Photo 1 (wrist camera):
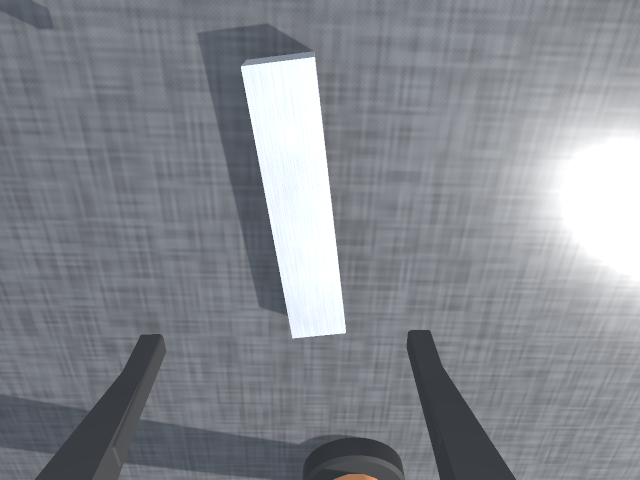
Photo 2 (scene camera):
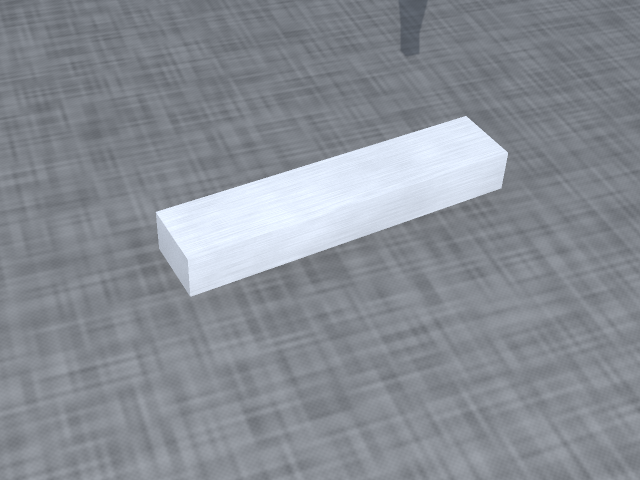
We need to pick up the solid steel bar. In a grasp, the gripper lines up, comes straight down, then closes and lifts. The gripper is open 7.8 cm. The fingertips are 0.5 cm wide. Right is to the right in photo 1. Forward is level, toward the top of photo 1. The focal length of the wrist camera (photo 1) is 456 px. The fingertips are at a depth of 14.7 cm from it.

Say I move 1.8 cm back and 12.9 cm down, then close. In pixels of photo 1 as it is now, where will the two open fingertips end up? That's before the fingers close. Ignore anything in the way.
(231, 216) and (363, 214)

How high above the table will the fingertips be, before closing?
1.6 cm

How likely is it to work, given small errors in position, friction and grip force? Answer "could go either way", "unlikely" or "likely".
likely

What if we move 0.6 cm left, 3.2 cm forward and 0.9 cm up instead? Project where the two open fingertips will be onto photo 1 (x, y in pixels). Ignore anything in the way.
(113, 276) and (401, 271)

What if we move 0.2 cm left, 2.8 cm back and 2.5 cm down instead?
(190, 352) and (384, 349)

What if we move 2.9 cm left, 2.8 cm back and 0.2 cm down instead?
(99, 398) and (318, 395)

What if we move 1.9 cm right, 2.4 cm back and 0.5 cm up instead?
(228, 408) and (458, 404)

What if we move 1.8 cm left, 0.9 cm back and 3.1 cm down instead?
(144, 307) and (344, 304)

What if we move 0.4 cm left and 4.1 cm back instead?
(172, 429) and (385, 425)

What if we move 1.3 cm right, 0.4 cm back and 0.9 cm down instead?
(214, 333) and (439, 330)

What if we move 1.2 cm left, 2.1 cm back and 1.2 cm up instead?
(128, 420) and (371, 415)
